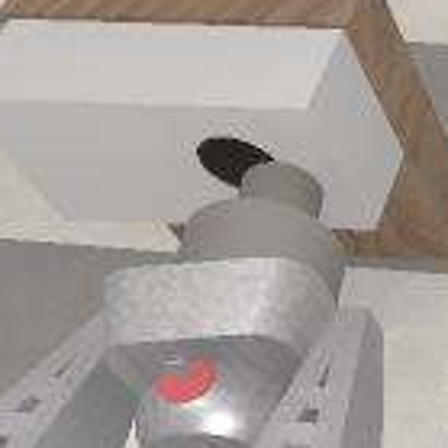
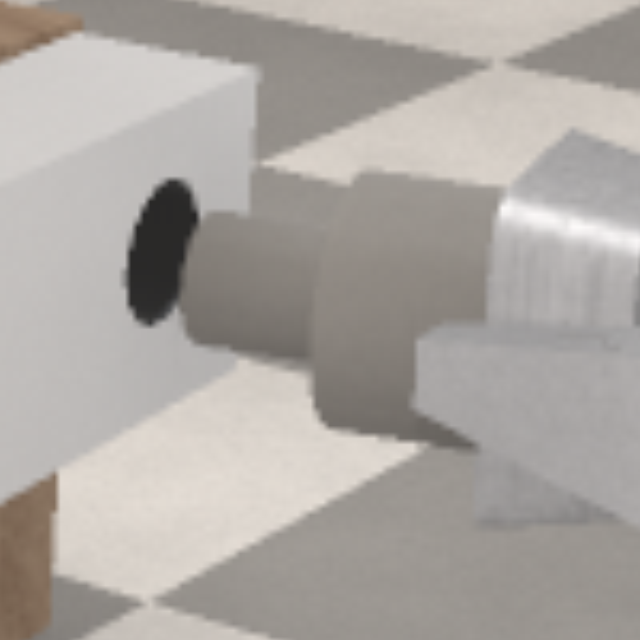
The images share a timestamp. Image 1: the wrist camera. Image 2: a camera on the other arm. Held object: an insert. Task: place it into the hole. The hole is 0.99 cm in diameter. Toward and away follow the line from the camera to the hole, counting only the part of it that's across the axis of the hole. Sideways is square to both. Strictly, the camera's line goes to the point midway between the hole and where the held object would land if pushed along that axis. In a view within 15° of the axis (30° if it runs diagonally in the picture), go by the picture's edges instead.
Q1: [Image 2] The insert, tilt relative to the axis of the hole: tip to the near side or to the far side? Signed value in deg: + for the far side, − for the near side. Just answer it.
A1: -8
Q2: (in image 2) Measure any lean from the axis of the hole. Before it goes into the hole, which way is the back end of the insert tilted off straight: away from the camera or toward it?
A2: The back end is tilted 8° away from the camera.
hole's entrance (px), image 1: (241,165)
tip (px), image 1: (284,186)
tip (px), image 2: (202,276)
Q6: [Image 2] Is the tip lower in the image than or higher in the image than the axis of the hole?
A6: lower
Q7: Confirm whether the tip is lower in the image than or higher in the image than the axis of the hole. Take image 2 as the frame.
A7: lower
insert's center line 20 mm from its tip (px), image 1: (252,304)
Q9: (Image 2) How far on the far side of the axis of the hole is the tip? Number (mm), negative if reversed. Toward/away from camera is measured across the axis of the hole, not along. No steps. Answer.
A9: +5.4
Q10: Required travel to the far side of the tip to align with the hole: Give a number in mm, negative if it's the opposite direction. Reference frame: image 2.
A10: -5.4
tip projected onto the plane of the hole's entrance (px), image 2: (191,274)
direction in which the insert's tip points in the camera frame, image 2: [-0.91, -0.14, 0.38]
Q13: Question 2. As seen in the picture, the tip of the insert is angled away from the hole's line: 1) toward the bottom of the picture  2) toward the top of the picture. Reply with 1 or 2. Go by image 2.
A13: 1
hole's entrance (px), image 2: (162,252)
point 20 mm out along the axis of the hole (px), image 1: (182,286)
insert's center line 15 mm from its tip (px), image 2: (407,307)
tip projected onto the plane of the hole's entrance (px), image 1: (286,182)
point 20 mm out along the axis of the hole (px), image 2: (425,310)
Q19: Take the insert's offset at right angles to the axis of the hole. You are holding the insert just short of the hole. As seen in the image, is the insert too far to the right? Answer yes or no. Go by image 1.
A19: Yes
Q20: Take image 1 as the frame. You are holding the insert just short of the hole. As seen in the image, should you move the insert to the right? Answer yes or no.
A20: No
